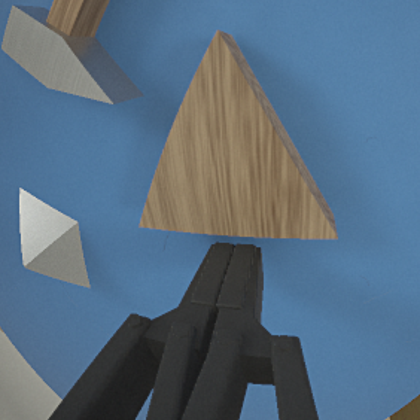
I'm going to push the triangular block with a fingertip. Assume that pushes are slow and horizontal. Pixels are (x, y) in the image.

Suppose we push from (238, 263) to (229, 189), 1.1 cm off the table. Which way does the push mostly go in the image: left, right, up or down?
up

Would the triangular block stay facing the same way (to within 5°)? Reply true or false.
true
